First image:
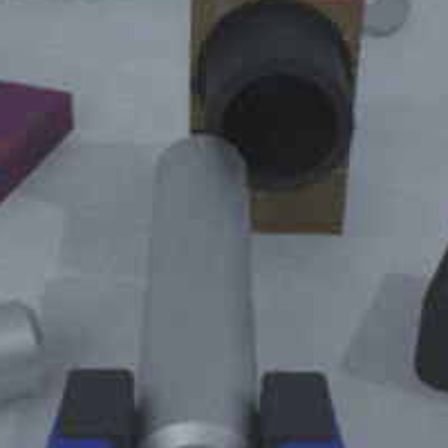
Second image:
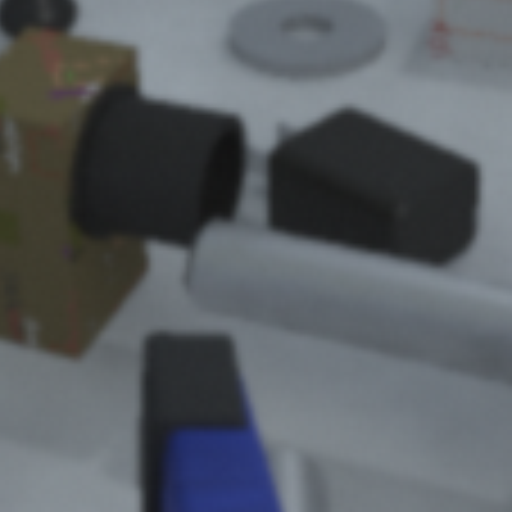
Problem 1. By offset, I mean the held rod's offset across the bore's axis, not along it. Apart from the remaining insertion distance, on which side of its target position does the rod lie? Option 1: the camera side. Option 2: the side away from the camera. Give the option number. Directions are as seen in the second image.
1

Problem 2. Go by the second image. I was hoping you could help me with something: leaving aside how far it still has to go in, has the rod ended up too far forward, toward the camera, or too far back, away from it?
forward

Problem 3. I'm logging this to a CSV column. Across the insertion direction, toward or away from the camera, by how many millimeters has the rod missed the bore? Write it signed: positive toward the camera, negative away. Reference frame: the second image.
7

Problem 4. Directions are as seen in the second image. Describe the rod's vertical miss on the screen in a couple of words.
Too far down

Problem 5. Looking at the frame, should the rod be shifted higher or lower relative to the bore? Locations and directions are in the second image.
Higher

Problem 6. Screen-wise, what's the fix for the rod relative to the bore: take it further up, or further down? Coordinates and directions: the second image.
Take it further up on the screen.
